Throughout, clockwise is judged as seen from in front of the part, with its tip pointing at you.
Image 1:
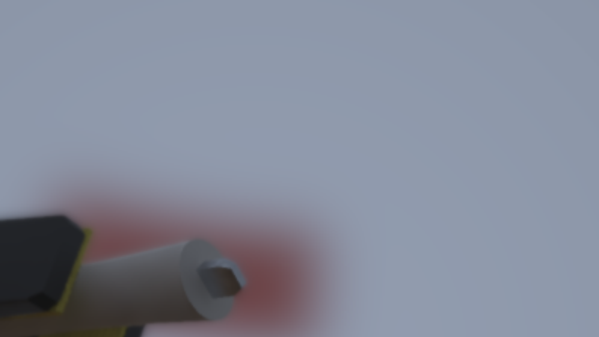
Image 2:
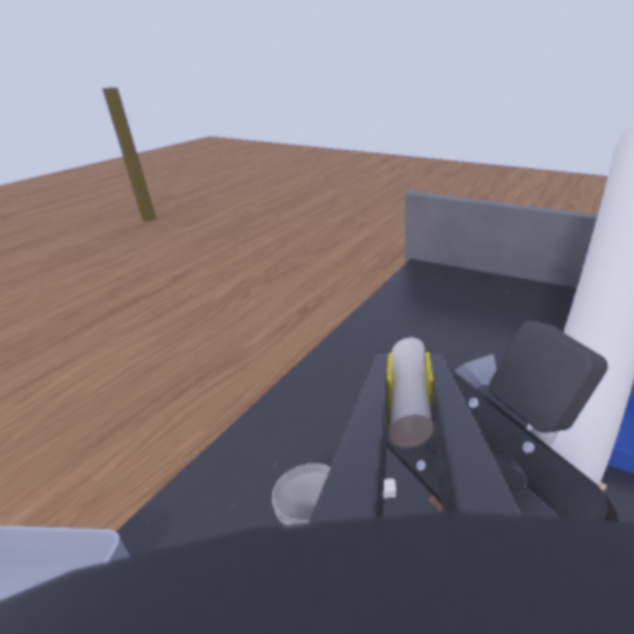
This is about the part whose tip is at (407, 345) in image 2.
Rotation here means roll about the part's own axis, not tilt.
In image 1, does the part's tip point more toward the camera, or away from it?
Toward
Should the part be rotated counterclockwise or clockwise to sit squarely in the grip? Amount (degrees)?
25 deg counterclockwise
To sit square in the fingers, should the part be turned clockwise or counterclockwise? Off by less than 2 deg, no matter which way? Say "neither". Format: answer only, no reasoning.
Counterclockwise
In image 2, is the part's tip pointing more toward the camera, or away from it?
Away
